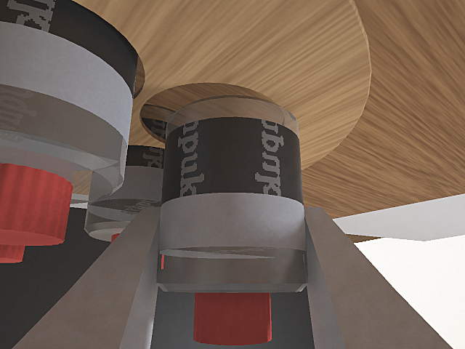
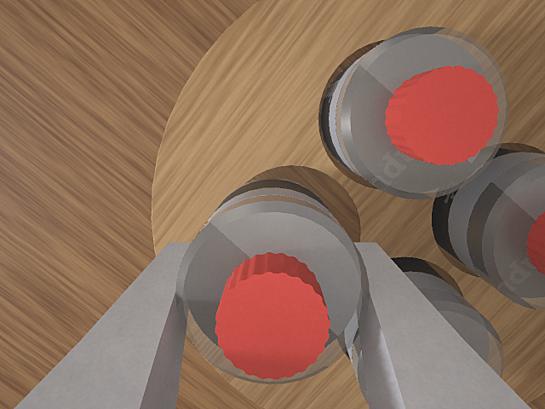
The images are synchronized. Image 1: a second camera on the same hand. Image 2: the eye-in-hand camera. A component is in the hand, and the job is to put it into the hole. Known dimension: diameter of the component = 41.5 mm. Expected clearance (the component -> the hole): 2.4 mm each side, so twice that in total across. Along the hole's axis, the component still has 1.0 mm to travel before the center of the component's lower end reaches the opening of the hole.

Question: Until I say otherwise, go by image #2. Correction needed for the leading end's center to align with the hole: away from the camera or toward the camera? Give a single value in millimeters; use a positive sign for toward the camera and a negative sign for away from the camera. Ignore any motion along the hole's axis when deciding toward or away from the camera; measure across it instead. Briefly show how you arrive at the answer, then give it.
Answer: Image #2: leading end at x=272, y=239, hole at x=291, y=234
Image #1: leading end at x=232, y=125, hole at x=212, y=125
Let g be the gap along the axis, d the offset away from image #2's camera, and s the offset to the right in image #2
s ≈ -6.5 mm
In image #2 it looks 0.5 mm out along the axis: 0.29 g + 0.95 d + 0.08 s = 0.5
In image #1 it looks 0.0 mm out along the axis: 0.88 g - 0.47 d + 0.07 s = 0.0
Solving: g = 0.9 mm, d = 0.8 mm
Answer: 0.8
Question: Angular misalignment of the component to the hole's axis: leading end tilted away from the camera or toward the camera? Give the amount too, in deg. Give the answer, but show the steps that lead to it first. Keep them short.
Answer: If it were straight, the component would be seen about 17° from end-on
It's seen about 15° from end-on
Its tail end leans 17 - 15 = 2° toward the camera, so its leading end points away from the camera
Answer: Away, 2 deg
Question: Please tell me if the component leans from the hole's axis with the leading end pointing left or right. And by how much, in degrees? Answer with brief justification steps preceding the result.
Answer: Leading end at x=272, y=239
50 mm back along its center line: x=272, y=299
If it were straight, that would be at x=272, y=309
The difference has a component of 1.0 px right
At about 4.76 px/mm, that's 1.0 / 4.76 = 0.2 mm
Its tail end leans asin(0.2 / 50) = 0° that way
Answer: 0 deg
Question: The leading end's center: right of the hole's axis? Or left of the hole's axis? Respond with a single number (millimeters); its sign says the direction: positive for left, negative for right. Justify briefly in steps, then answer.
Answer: Leading end at x=272, y=239, hole at x=291, y=234
Gap along the axis ≈ 1.0 mm
Pushed straight in, it lands at x=272, y=238
Its miss has a component of 19.4 px left
Scale that way ≈ 2.98 px/mm
Offset = 19.4 / 2.98 = 6.5 mm
Answer: 6.5
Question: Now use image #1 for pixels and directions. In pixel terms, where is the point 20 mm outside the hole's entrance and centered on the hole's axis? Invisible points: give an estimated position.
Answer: x=211, y=183
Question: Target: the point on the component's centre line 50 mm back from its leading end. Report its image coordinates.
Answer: x=232, y=290
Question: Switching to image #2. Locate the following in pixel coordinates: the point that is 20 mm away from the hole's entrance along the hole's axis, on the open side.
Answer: x=294, y=254
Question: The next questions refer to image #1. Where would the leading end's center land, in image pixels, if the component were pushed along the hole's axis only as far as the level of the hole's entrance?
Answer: x=232, y=123
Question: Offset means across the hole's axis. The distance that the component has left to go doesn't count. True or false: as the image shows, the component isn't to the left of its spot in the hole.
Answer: True
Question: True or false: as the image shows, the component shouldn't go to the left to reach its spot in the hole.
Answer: False
